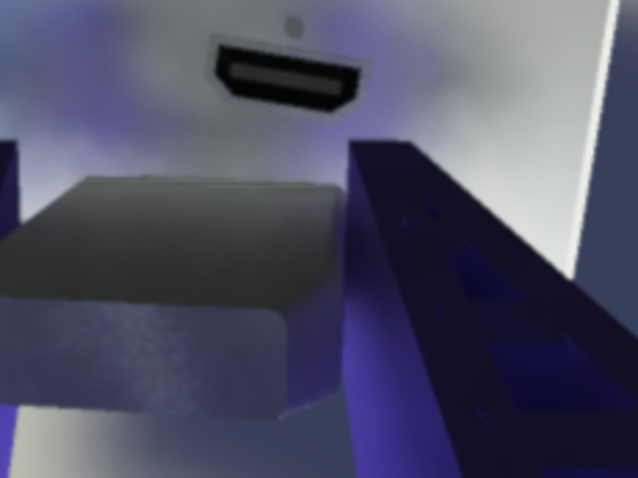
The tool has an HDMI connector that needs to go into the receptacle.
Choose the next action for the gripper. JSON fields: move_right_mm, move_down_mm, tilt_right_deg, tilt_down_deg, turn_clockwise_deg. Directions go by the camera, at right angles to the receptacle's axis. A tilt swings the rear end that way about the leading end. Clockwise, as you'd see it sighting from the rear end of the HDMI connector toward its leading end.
{"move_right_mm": 6.0, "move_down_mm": -5.7, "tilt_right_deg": 5, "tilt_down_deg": 7, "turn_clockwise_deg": 9}

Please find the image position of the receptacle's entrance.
[285, 80]

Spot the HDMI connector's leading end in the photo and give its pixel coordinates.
[223, 204]

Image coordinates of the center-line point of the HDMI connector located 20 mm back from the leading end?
[191, 257]

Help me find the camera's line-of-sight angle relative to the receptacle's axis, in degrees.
12

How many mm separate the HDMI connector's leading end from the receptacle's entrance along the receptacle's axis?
Unclear from nearly end-on: roughly 18 to 32 mm. A look from the side would settle it.

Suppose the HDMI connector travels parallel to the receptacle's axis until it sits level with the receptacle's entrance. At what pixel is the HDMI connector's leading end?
[226, 136]
